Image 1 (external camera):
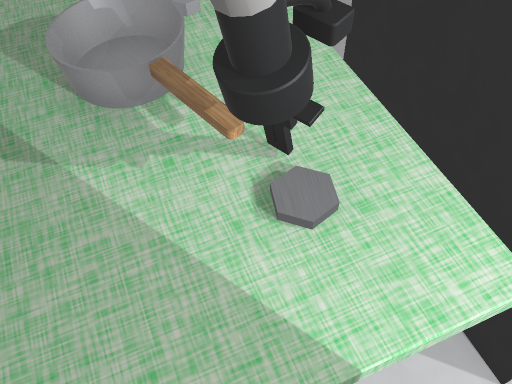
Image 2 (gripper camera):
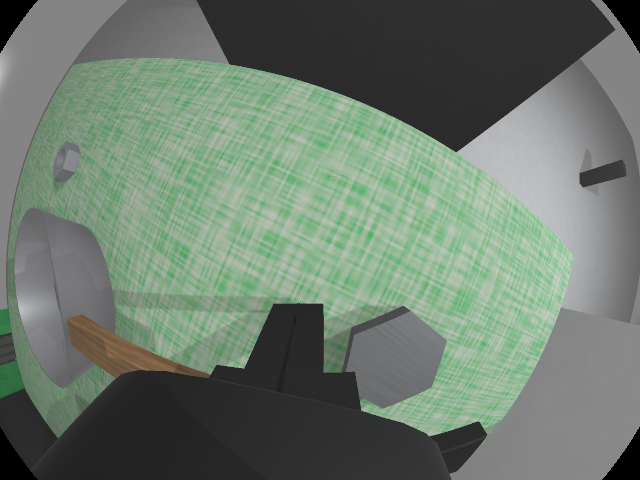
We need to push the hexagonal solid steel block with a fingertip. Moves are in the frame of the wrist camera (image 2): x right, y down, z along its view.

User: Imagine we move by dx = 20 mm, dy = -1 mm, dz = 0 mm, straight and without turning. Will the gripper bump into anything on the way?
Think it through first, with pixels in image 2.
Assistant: Path of the gripper's tip: (298, 310) to (333, 309)
Height above the table: 9 mm to 9 mm
Nothing is in the way.
Answer: No
